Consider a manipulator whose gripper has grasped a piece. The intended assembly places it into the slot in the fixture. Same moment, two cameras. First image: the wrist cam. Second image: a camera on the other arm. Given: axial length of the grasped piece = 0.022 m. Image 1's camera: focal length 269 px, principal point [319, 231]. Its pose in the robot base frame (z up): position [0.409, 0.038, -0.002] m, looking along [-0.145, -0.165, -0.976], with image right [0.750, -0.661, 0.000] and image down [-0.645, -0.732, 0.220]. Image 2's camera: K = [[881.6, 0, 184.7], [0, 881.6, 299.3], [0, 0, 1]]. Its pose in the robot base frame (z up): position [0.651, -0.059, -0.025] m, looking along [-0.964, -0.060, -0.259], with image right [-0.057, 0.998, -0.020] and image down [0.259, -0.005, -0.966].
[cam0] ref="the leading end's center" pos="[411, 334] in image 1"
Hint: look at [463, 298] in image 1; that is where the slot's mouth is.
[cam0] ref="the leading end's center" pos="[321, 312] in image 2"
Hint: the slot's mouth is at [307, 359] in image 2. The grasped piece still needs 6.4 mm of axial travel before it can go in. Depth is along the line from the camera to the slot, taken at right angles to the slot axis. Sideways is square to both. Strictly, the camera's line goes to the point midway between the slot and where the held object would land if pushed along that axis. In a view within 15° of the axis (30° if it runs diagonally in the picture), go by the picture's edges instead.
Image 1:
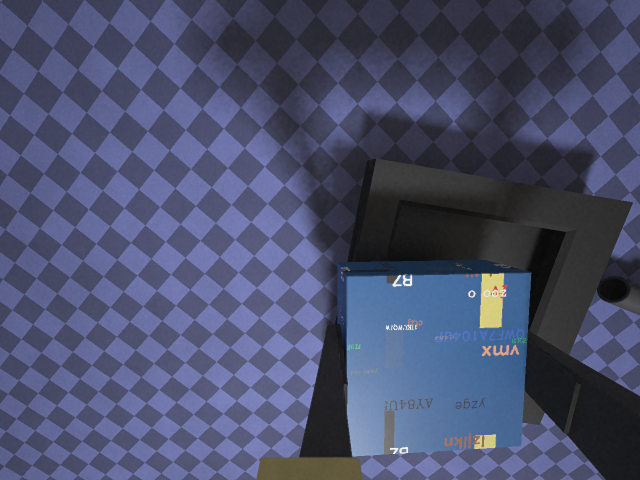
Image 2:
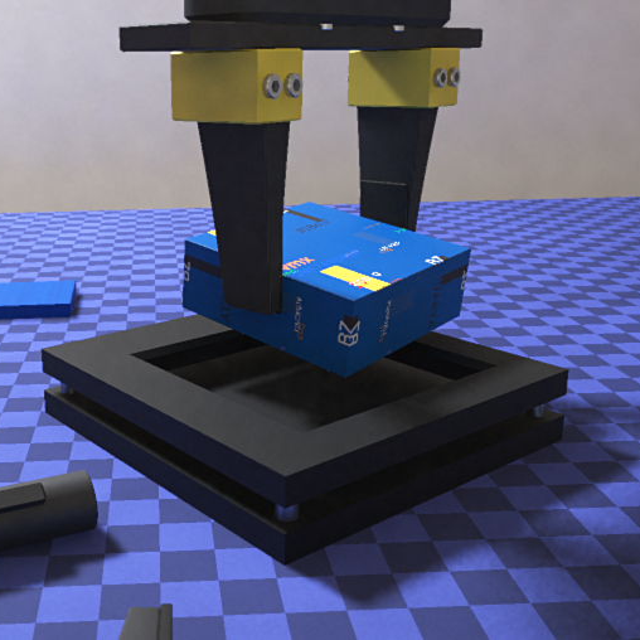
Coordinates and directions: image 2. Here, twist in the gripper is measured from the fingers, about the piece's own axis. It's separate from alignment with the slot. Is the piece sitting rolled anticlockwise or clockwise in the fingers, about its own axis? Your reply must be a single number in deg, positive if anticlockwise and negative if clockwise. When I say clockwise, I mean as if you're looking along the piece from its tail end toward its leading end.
0

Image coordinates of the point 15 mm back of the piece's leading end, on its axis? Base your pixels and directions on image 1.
[428, 354]

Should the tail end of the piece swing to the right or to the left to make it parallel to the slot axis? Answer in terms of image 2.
Left

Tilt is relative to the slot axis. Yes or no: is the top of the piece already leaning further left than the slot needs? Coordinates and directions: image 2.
no

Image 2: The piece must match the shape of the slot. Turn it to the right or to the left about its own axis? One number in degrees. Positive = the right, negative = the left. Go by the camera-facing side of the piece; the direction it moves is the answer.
-9

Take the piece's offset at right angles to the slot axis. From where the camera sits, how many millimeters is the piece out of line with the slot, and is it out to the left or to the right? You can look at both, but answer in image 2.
3.7 mm, to the right

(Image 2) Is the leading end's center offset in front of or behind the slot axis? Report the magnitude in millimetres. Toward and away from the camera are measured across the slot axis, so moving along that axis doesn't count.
25.8 mm behind

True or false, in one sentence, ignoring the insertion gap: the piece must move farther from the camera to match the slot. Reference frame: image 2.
False, it must not move farther from the camera.

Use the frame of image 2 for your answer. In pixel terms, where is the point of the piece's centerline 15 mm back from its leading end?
[326, 265]

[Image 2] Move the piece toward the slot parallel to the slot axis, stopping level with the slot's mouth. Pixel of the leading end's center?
[320, 332]

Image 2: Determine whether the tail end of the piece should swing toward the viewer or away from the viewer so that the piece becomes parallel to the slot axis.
Away

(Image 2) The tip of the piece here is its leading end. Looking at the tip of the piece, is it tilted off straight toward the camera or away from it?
Away

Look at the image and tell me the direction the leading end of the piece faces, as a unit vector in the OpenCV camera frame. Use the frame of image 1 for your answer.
[-0.06, -0.08, 0.99]

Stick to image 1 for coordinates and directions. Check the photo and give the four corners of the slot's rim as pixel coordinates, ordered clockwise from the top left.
[403, 205], [570, 233], [515, 378], [367, 356]

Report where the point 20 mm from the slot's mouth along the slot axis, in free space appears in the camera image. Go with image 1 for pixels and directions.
[494, 325]

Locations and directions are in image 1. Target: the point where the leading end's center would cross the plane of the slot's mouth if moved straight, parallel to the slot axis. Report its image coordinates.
[406, 325]

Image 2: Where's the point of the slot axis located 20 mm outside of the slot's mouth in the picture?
[308, 289]
